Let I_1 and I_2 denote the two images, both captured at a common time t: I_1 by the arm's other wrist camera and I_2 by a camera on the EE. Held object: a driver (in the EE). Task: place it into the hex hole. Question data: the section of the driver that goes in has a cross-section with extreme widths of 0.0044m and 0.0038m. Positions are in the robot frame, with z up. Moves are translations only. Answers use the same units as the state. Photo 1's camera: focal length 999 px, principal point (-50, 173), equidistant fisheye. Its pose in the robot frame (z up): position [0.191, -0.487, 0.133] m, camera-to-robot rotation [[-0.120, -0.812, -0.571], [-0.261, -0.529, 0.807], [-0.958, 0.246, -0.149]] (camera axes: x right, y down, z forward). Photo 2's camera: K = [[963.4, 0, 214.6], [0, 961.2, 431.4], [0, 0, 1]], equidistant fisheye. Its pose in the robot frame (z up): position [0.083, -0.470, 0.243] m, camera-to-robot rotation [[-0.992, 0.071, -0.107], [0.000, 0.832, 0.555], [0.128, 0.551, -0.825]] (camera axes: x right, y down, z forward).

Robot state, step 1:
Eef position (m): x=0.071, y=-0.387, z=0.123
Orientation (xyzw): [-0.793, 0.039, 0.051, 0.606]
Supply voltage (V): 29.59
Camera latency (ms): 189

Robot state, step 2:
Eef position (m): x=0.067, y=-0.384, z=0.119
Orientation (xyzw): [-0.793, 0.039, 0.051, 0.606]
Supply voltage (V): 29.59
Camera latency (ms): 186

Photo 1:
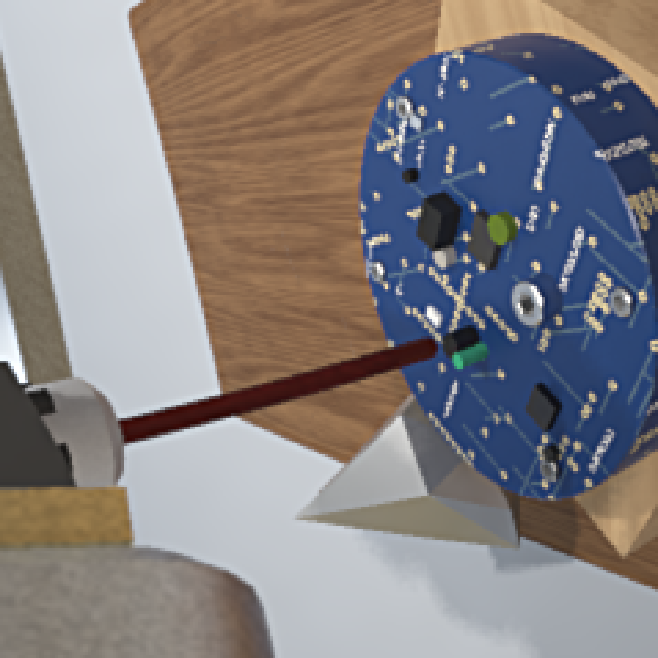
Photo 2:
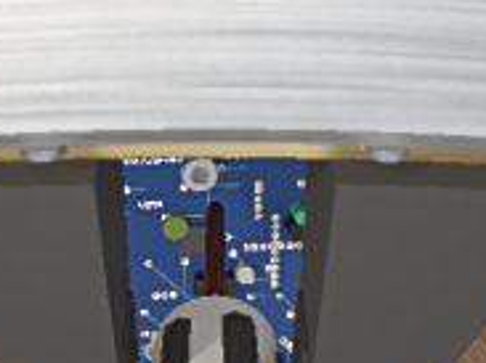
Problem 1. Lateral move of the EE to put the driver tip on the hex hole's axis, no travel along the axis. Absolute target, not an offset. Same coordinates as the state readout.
x=0.068, y=-0.384, z=0.119

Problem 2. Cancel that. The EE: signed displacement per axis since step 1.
x=-0.004, y=0.003, z=-0.004

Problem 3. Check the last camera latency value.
186 ms
